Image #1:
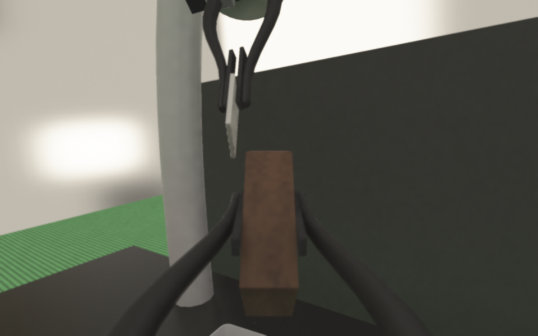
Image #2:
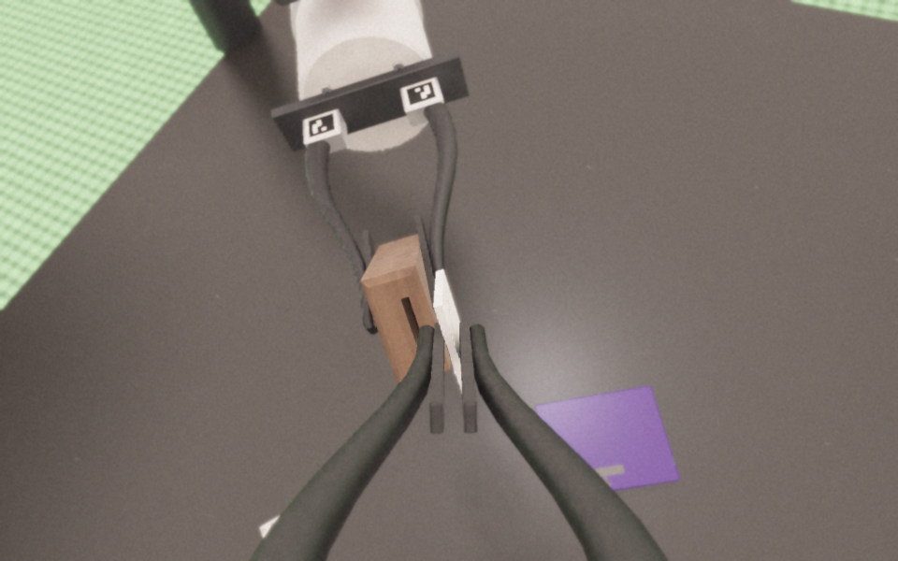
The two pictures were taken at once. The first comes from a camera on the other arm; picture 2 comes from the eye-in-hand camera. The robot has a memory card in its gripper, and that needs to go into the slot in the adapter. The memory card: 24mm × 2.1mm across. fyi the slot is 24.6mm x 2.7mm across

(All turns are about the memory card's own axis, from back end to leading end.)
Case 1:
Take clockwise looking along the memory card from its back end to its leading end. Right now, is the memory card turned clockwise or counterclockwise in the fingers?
counterclockwise
